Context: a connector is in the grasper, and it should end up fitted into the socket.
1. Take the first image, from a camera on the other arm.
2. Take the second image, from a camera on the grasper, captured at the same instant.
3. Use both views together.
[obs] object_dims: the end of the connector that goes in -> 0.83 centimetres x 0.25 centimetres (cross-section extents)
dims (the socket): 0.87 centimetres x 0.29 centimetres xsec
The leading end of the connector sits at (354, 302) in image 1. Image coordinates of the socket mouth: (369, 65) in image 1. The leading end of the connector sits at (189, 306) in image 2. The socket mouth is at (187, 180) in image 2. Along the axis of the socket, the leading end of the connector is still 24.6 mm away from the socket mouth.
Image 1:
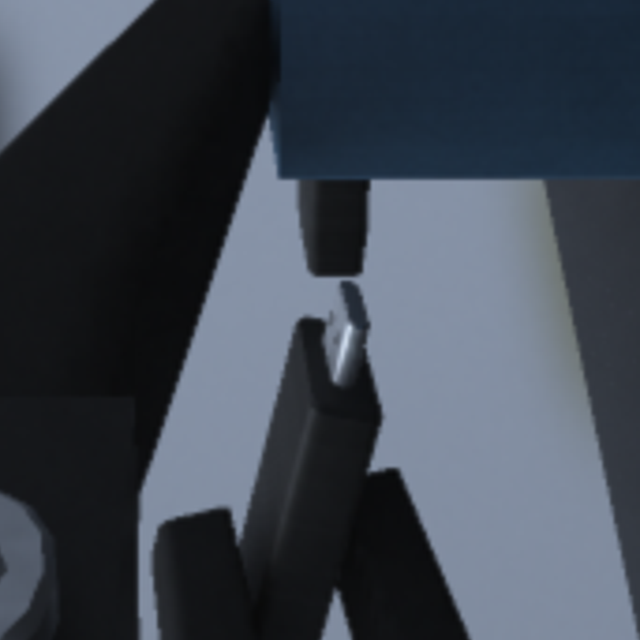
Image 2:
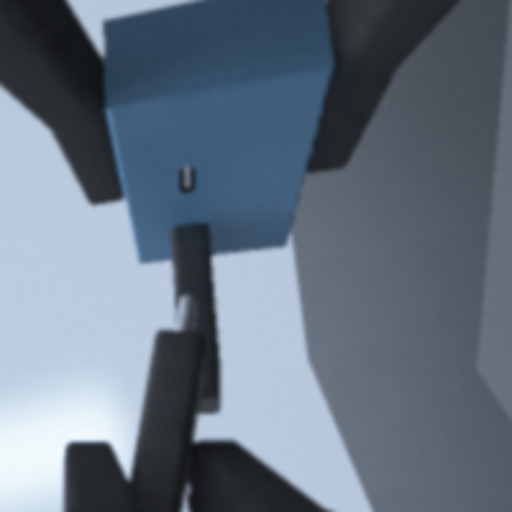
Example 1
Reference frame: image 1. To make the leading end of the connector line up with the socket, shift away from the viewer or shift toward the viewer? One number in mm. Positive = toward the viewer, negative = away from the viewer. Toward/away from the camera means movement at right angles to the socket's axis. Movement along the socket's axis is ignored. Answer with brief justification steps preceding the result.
Image 1: tip at (354, 302), socket at (369, 65)
Image 2: tip at (189, 306), socket at (187, 180)
Let g be the gap along the axis, d the offset away from image 1's camera, and s the offset to the right in image 1
s ≈ -0.6 mm
In image 1 it looks 24.2 mm out along the axis: 0.92 g - 0.4 d = 24.2
In image 2 it looks 19.3 mm out along the axis: 0.86 g + 0.5 d - 0.08 s = 19.3
Solving: g = 24.6 mm, d = -3.9 mm
=> -3.9

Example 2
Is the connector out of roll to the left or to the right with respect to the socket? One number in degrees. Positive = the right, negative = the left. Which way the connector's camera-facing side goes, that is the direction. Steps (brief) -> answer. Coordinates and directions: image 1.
Across its tip, its midline runs from (342, 300) to (365, 304)
Matched to the socket, that would run from (342, 300) to (365, 304)
So it's rolled about 0°
=> 0

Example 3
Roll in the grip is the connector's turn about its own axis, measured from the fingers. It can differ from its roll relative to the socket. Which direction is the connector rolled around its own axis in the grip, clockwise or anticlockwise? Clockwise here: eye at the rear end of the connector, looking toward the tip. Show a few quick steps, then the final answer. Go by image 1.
Across its tip, its midline runs from (342, 300) to (365, 304)
Square in the fingers, that would run from (343, 302) to (364, 302)
So it's rolled about 15° anticlockwise
=> anticlockwise

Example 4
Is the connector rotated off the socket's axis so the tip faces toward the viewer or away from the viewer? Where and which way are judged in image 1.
away
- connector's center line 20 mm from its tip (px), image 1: (309, 469)
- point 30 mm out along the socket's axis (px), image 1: (359, 324)
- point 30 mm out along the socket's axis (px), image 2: (200, 344)
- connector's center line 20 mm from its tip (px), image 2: (169, 425)
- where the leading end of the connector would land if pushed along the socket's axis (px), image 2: (179, 170)
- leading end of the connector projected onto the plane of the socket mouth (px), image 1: (362, 80)
